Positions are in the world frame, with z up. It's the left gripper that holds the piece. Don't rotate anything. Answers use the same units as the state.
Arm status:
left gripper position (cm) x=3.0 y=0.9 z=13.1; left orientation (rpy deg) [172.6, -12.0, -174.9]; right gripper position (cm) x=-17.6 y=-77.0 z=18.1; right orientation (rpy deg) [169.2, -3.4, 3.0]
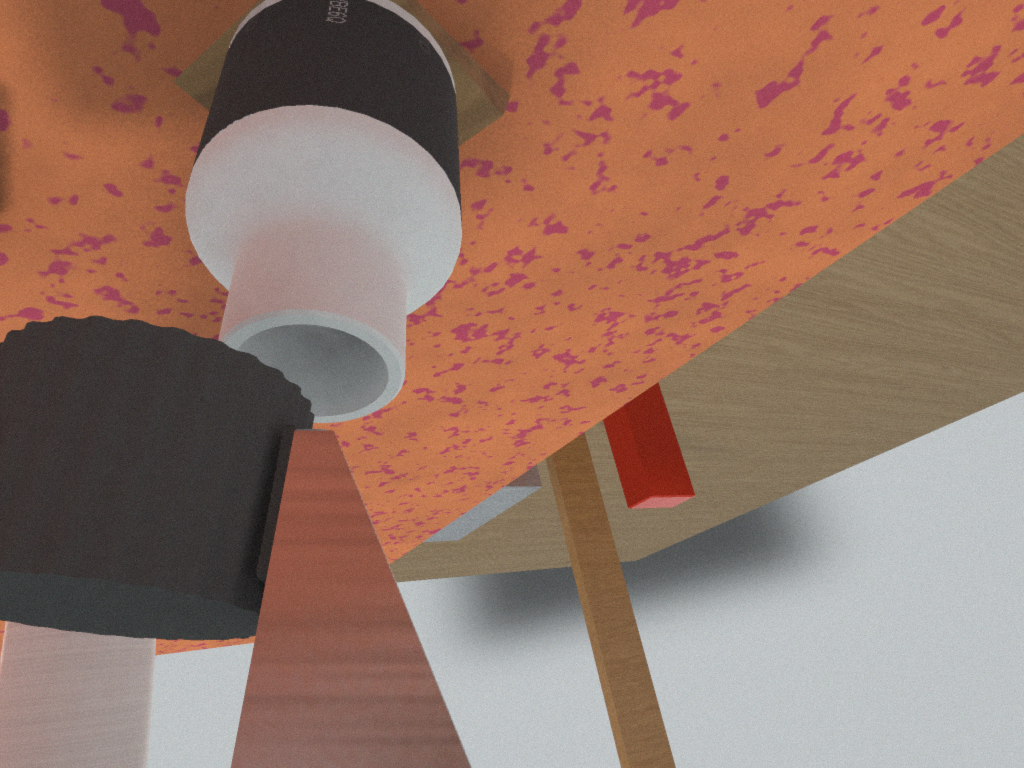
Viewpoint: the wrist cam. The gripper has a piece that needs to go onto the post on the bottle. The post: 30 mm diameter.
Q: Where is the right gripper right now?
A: x=-17.6 y=-77.0 z=18.1

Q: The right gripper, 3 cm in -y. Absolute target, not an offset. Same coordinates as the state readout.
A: x=-17.6 y=-80.0 z=18.1

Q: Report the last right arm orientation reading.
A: [169.2, -3.4, 3.0]
